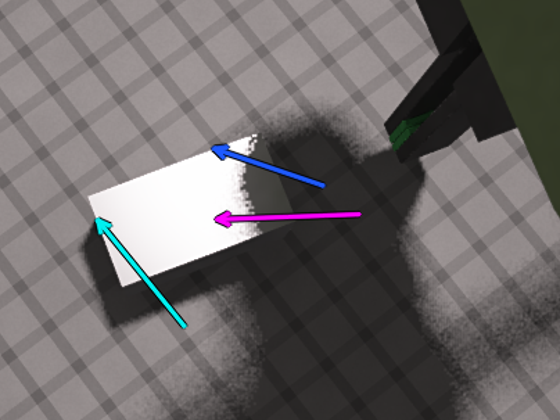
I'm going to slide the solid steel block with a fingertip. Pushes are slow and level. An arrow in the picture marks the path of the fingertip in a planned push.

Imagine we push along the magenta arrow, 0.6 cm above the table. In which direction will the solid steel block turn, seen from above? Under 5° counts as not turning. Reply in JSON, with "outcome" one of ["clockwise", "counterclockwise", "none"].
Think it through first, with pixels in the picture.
The push goes from [358, 214] to [217, 219].
In the picture, it goes mostly left.
The center of mass is at [191, 218].
The push's line passes through the center of mass.
Pushing left, through the center of mass, slides it with almost no turn.
Answer: {"outcome": "none"}
